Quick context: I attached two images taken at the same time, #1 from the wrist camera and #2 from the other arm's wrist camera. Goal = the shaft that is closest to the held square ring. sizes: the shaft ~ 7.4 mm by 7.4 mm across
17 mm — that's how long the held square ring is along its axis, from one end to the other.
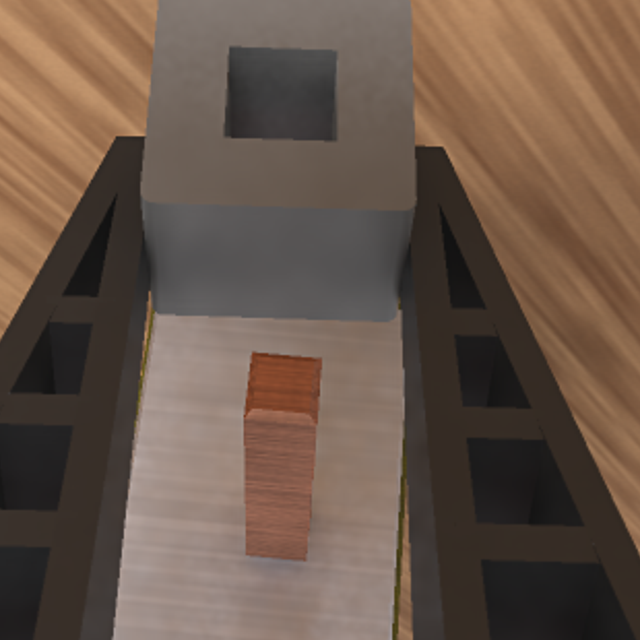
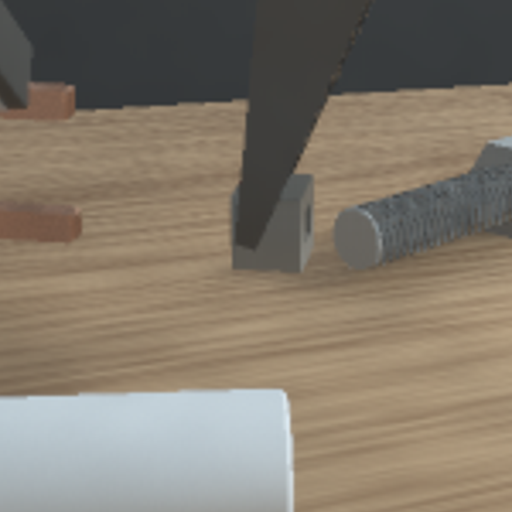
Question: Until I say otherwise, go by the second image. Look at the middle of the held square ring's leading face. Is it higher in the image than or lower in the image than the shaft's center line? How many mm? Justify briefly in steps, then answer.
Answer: Leading end at (239, 219), shaft at (77, 224)
Gap along the axis ≈ 40.3 mm
Pushed straight on, it lands at (77, 209)
Its miss has a component of 15.3 px toward the top of the picture
Scale that way ≈ 4.07 px/mm
Offset = 15.3 / 4.07 = 3.8 mm
Final answer: 3.8 mm higher
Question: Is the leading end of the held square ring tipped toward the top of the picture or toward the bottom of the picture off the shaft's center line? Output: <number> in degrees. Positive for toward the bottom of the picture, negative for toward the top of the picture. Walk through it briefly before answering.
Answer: Leading end at (239, 219)
10 mm back along its center line: (279, 221)
If it were straight, that would be at (279, 221)
The difference has a component of 0.1 px toward the bottom of the picture
At about 4.12 px/mm, that's 0.1 / 4.12 = 0.0 mm
Its tail end leans asin(0.0 / 10) = 0° that way
Final answer: 0
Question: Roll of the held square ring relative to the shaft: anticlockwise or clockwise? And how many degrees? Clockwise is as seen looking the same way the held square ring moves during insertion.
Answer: 4° anticlockwise
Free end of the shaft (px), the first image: (283, 384)
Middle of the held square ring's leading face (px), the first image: (277, 213)
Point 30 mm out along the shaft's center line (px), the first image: (288, 237)
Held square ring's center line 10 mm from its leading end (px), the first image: (280, 145)
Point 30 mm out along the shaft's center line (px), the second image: (197, 232)
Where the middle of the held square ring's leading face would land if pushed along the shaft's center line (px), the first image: (273, 418)
